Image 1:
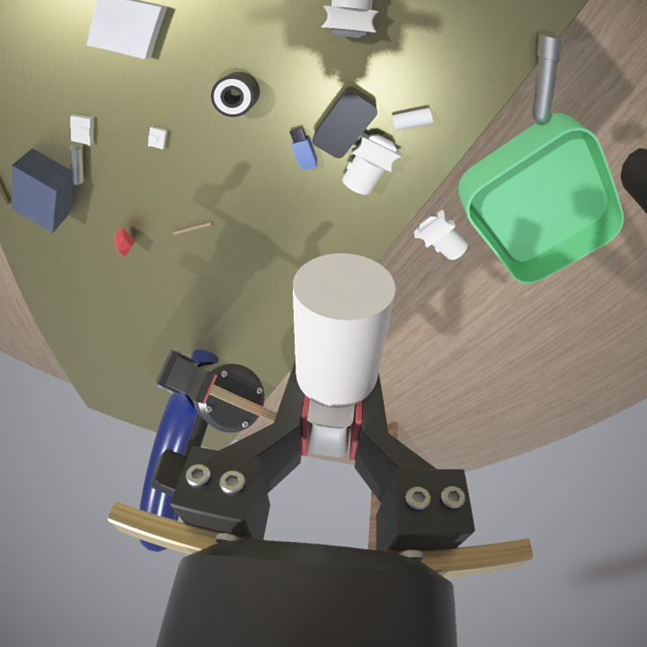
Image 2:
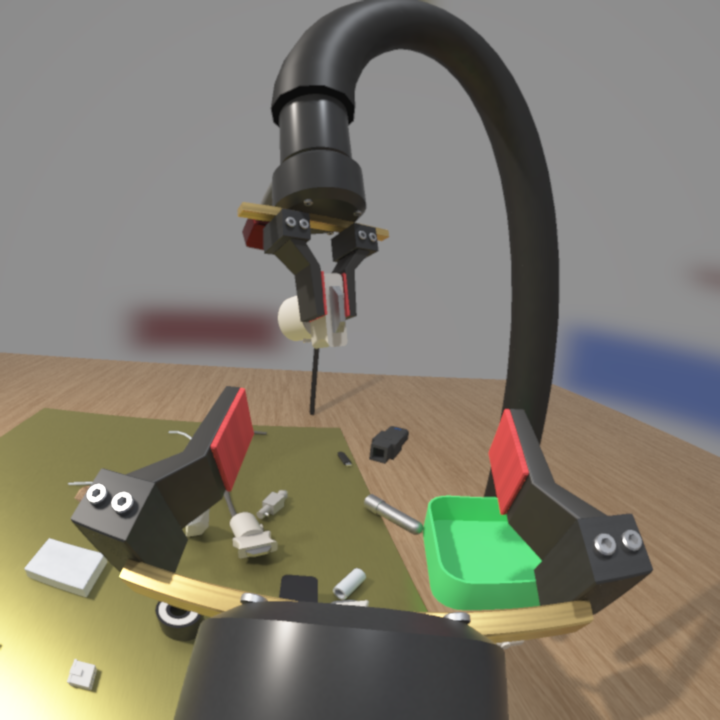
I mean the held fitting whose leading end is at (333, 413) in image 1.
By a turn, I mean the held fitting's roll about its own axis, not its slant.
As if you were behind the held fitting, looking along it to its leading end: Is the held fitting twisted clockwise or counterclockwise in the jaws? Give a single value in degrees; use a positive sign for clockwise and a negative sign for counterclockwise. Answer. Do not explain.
4
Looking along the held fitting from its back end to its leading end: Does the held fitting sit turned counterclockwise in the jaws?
no
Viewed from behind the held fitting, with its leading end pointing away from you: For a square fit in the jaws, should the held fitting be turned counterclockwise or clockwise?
counterclockwise
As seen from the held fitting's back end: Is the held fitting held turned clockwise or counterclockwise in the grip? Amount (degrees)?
clockwise, 4 degrees
